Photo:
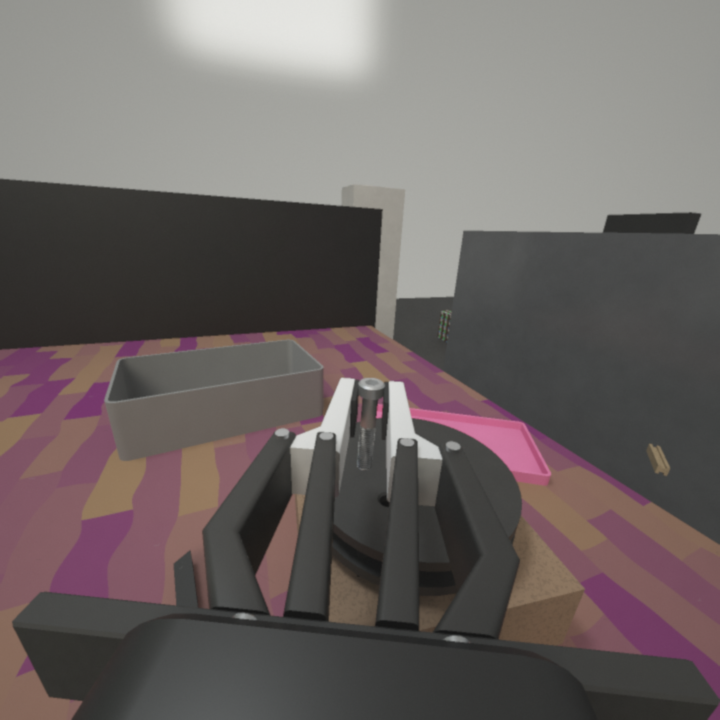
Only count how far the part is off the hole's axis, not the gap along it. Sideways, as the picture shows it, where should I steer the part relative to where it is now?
Further right

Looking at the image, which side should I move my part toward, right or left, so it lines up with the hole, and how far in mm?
Right, 14.0 mm

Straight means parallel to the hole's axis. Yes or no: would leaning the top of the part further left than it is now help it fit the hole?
yes

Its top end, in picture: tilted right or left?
right

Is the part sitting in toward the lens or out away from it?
in

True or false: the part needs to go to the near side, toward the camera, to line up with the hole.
False
